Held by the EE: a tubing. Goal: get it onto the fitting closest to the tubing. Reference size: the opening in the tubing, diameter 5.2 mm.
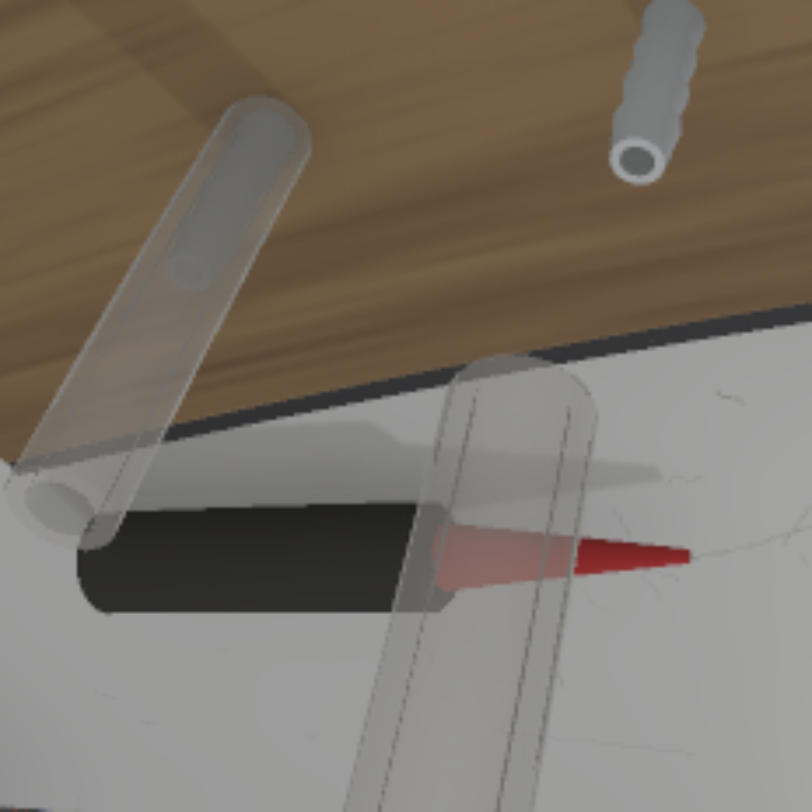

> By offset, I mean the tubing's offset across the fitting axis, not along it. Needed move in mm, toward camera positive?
-3 mm
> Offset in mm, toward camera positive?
3 mm
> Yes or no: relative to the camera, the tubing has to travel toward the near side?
No
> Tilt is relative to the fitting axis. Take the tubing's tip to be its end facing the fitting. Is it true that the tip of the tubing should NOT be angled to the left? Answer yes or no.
yes
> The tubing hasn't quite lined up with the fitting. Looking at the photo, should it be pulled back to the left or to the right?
It should be pulled back to the right.
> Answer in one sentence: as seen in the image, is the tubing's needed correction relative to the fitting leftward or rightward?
Its needed correction is rightward.
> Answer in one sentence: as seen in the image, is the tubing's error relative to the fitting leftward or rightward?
Its error is leftward.
